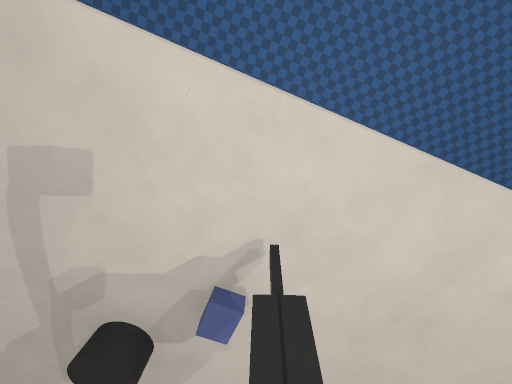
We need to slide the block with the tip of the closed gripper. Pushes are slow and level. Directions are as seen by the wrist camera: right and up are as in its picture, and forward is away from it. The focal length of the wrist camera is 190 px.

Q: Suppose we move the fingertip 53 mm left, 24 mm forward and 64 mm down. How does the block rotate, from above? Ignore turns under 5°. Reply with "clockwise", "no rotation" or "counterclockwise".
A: counterclockwise
